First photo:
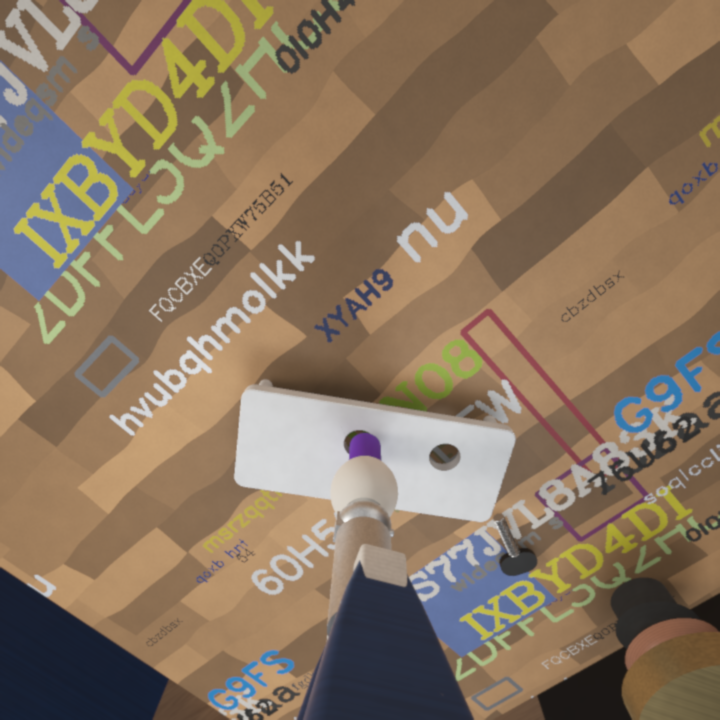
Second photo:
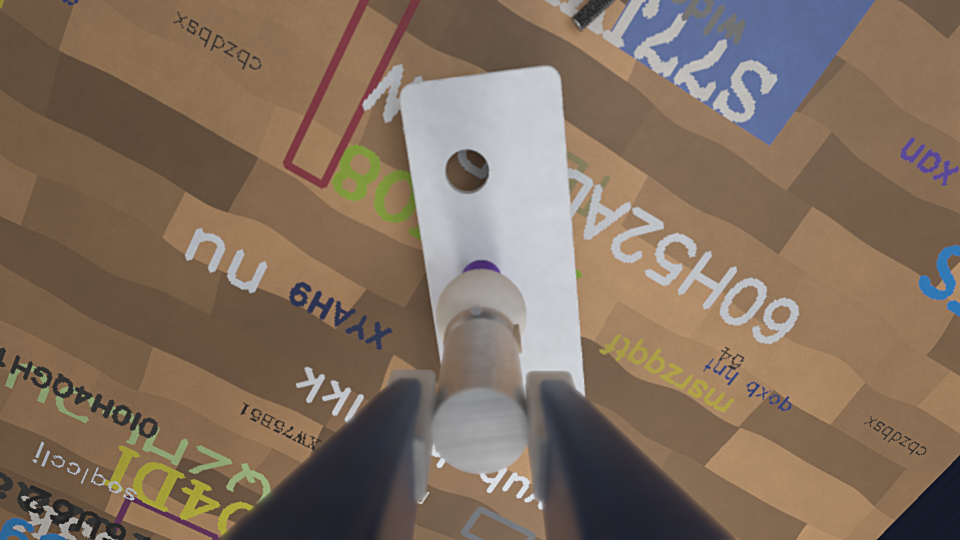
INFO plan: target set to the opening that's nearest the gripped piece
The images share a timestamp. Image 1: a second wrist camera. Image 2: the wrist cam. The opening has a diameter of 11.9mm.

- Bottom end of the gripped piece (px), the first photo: (365, 445)
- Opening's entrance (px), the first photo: (359, 444)
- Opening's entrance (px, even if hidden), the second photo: (481, 285)
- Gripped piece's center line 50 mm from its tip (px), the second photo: (480, 356)

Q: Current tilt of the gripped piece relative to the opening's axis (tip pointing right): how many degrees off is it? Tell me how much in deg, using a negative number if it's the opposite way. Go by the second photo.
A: 0
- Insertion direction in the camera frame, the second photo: [0.01, -0.30, 0.95]
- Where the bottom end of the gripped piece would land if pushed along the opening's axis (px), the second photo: (481, 278)
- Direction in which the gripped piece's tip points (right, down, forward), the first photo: [0.01, -0.35, 0.94]
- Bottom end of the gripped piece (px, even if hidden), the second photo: (481, 278)
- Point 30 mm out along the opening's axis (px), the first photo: (357, 494)
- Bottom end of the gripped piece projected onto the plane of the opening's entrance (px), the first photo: (365, 445)

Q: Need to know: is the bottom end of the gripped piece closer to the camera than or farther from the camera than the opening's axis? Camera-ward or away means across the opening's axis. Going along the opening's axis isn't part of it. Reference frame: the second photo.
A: Closer

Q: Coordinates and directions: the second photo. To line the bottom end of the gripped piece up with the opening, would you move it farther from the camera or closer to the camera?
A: Farther
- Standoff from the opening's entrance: 0 mm
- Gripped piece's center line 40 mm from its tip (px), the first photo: (363, 518)
